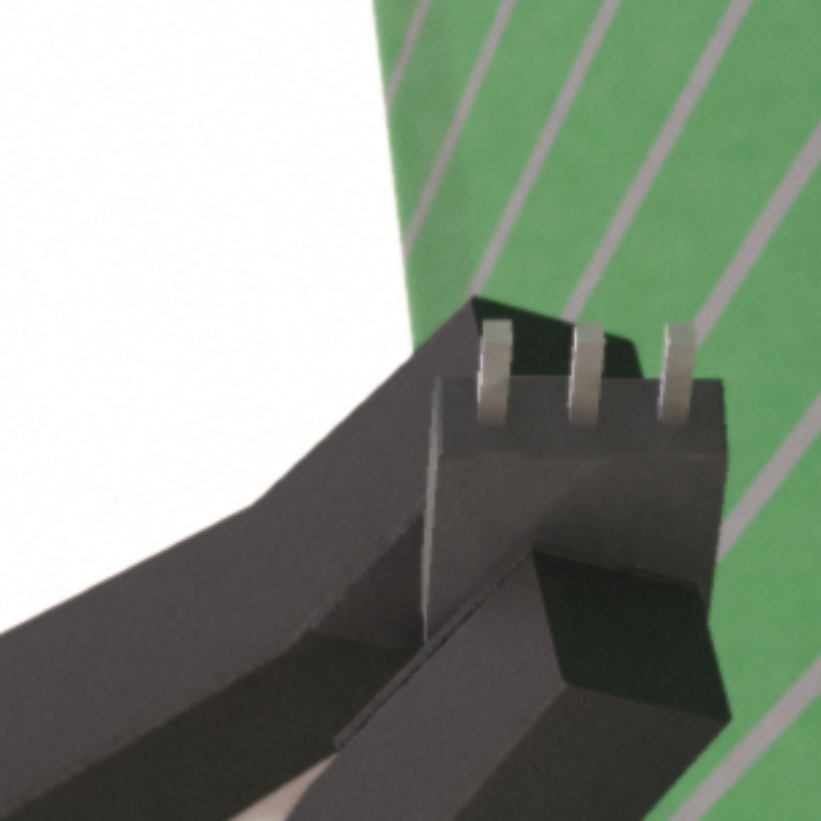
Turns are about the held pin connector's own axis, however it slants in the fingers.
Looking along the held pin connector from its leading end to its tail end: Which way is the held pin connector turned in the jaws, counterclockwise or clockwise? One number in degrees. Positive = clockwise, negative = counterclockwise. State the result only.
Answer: 9

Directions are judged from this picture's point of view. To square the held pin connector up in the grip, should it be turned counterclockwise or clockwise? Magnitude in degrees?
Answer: 9° counterclockwise

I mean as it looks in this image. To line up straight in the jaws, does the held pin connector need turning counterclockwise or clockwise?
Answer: counterclockwise
